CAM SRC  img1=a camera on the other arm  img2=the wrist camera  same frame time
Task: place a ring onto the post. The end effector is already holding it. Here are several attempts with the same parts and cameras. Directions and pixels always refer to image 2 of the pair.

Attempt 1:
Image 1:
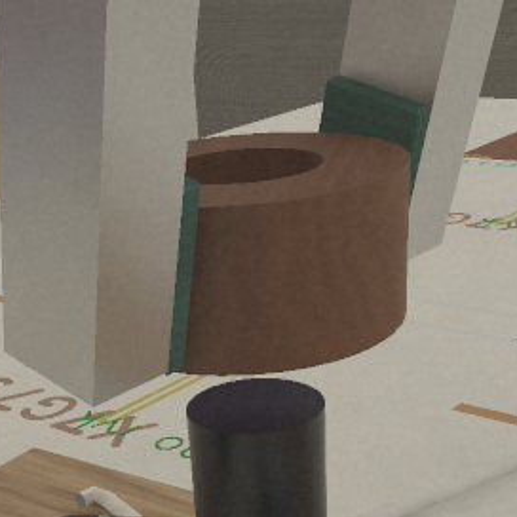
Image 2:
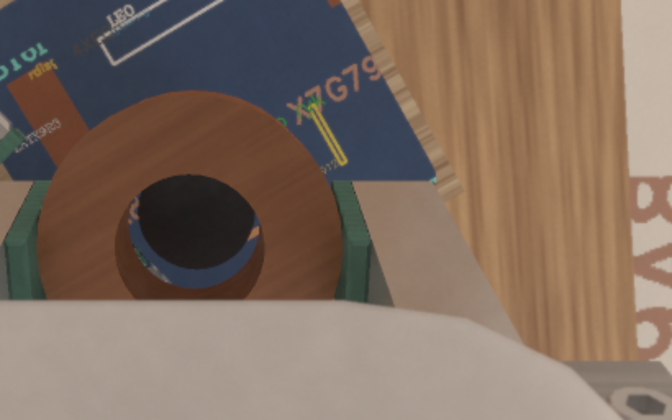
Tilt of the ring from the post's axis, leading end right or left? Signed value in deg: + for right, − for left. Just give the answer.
0
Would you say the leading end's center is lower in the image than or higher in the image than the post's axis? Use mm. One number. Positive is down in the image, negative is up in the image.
0

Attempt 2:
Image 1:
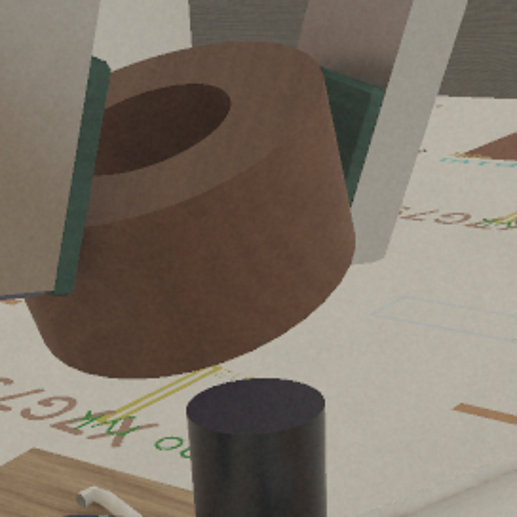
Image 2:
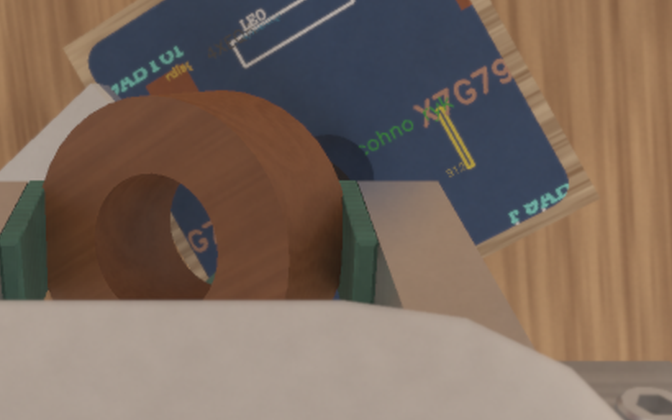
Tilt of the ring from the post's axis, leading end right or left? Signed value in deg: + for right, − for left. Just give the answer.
18
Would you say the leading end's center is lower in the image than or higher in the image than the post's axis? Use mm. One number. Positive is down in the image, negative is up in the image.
-1

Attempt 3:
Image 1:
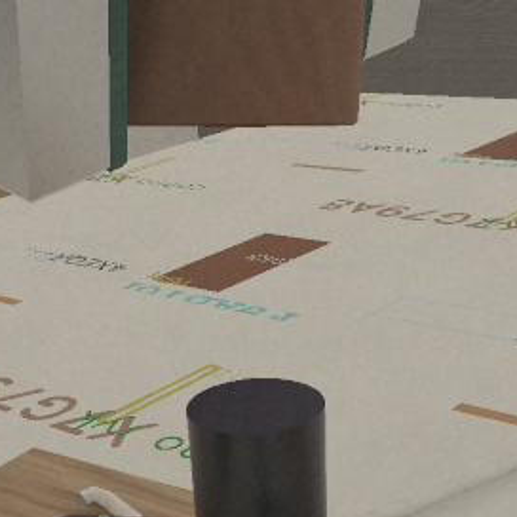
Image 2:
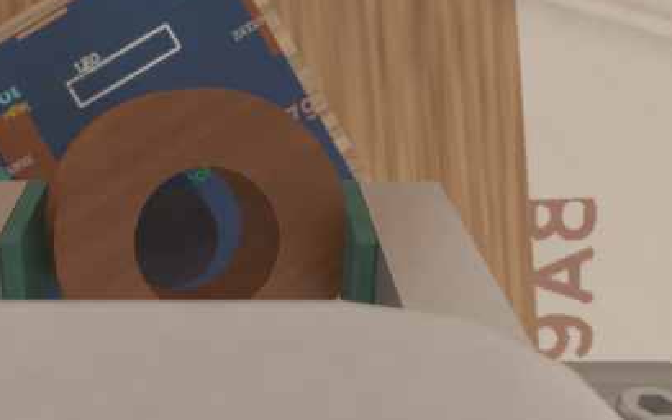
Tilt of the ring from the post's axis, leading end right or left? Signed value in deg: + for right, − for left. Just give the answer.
-9
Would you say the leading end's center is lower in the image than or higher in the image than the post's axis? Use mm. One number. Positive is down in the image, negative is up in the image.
-6

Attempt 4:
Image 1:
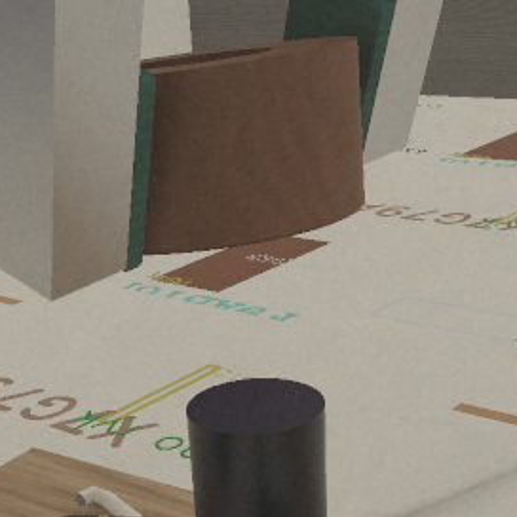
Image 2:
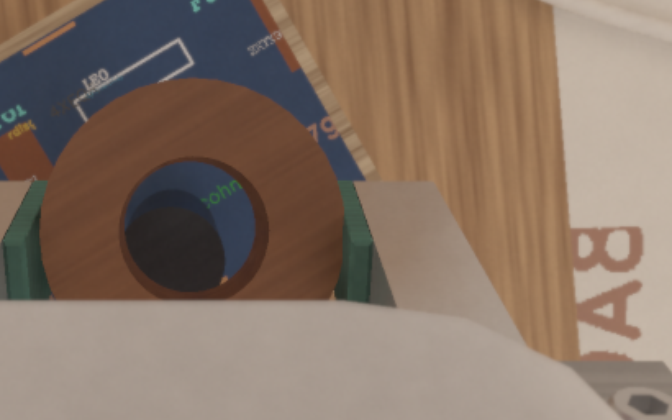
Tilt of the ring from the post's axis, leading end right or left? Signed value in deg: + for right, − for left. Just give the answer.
-1
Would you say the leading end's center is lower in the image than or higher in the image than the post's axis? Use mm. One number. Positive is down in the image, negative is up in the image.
-7
